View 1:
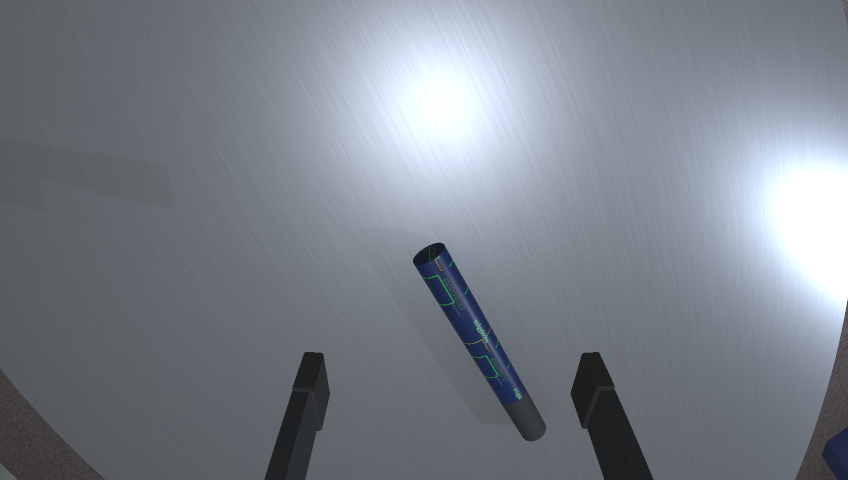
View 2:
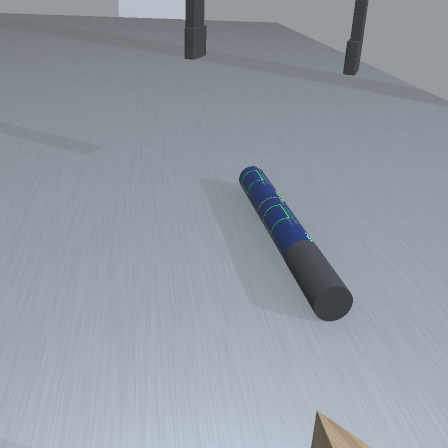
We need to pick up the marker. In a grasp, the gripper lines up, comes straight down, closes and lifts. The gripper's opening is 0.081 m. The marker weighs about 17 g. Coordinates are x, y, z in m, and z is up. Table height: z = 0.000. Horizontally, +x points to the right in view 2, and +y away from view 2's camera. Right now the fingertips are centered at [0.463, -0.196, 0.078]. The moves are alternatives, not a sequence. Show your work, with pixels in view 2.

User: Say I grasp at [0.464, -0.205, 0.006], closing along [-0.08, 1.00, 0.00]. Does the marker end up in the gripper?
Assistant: Open fingertips: [253, 169] and [273, 221]
Their height above the table: 0.006 m
Way in: a finger hits the marker at [279, 205].
Answer: No

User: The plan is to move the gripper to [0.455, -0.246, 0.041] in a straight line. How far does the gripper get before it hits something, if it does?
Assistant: Path of the gripper's tip: [270, 64] to [254, 157]
Height above the table: 0.078 m to 0.041 m
Nothing is in the way.
Answer: All the way

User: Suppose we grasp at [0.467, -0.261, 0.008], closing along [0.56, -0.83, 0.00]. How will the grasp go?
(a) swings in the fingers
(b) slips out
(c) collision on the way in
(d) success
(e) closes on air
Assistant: Open fingertips: [229, 204] and [333, 268]
Their height above the table: 0.008 m
Way in: a finger hits the marker at [321, 258].
Answer: c

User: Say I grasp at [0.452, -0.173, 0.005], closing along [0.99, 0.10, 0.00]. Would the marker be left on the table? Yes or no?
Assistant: Open fingertips: [177, 175] and [302, 175]
Their height above the table: 0.005 m
Way in: clear.
Between the pads: nothing. They close 0.006 m to the side of it.
Answer: Yes
